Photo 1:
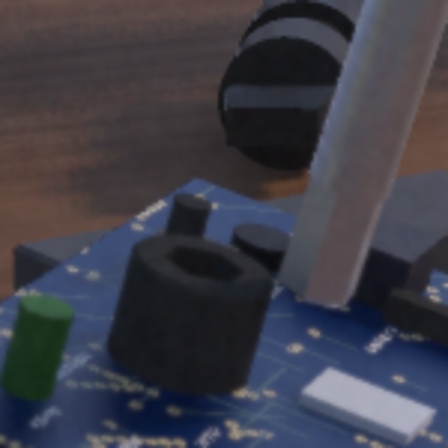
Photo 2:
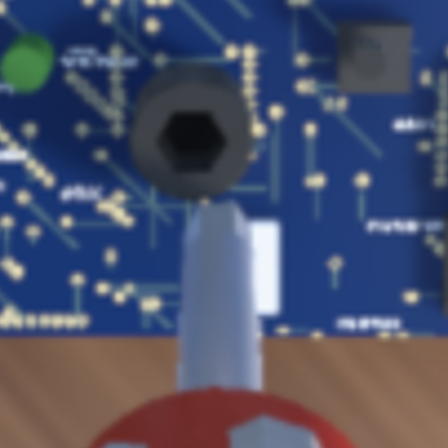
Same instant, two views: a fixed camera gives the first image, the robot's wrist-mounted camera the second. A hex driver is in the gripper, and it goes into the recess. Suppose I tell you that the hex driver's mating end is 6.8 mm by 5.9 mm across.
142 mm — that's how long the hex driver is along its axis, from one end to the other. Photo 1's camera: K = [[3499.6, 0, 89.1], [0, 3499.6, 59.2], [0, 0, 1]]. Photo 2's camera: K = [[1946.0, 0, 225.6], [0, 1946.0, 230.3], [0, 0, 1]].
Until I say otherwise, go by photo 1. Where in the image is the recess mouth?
(204, 263)
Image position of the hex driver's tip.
(313, 291)
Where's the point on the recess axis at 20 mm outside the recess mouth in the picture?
(266, 42)
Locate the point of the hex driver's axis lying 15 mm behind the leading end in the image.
(367, 128)
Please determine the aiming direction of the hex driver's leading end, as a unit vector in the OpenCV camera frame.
[-0.27, 0.91, 0.31]
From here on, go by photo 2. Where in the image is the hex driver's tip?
(218, 230)
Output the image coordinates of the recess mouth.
(191, 141)
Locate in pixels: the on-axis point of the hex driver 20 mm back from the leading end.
(219, 299)
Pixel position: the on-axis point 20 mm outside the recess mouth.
(187, 195)
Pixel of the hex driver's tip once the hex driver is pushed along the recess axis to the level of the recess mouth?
(218, 229)
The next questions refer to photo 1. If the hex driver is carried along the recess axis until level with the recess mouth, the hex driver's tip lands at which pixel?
(312, 294)
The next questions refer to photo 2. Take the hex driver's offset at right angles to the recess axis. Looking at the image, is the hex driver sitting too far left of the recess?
No
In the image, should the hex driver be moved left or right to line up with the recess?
Left
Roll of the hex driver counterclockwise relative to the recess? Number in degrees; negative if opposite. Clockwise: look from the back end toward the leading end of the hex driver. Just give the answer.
4
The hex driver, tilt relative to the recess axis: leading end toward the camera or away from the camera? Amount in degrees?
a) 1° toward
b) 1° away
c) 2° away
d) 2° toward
d
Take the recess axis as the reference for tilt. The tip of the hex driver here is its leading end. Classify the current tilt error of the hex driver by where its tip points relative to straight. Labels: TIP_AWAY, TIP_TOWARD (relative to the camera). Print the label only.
TIP_TOWARD
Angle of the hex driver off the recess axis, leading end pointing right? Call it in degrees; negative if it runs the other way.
0
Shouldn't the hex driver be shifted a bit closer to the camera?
Yes
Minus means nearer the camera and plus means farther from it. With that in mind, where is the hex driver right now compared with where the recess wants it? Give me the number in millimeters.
+8.9 mm
